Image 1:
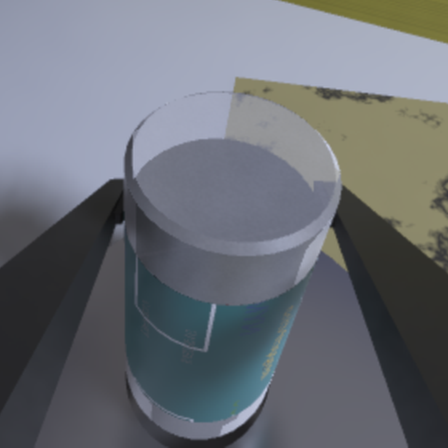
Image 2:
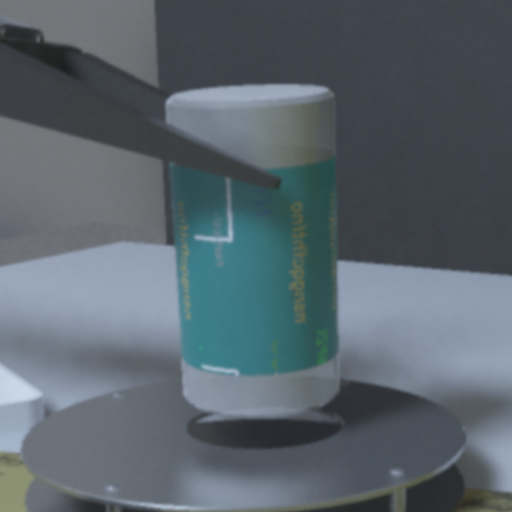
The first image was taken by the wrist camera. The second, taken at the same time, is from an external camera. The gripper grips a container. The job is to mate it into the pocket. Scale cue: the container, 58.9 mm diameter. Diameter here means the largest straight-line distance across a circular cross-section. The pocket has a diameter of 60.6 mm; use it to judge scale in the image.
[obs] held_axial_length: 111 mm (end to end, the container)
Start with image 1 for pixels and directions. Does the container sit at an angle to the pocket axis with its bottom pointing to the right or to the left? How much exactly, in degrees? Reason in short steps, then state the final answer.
Bottom at (199, 351)
50 mm back along its center line: (212, 281)
If it were straight, that would be at (203, 281)
The difference has a component of 8.1 px to the right
At about 2.9 px/mm, that's 8.1 / 2.9 = 2.8 mm
Its upper end leans asin(2.8 / 50) = 3° that way, so its bottom points to the left
=> 3° left

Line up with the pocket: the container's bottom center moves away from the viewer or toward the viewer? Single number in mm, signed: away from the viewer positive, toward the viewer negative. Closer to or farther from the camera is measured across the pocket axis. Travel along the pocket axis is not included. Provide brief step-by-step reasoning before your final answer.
Image 1: bottom at (199, 351), pocket at (198, 363)
Image 2: bottom at (261, 393), pocket at (264, 424)
Let g be the gap along the axis, d the offset away from image 1's camera, and s the offset to the right in image 1
s ≈ 0.0 mm
In image 1 it looks 4.1 mm out along the axis: 0.39 g + 0.92 d = 4.1
In image 2 it looks 11.7 mm out along the axis: 0.96 g - 0.06 d - 0.28 s = 11.7
Solving: g = 12.1 mm, d = -0.7 mm
=> 0.7
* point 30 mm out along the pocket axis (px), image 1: (201, 326)
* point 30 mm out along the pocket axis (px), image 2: (262, 348)
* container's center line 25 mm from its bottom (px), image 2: (259, 330)
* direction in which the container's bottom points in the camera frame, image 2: [0.04, 0.94, 0.34]
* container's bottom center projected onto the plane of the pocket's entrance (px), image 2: (262, 424)
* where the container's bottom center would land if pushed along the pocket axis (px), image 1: (198, 365)
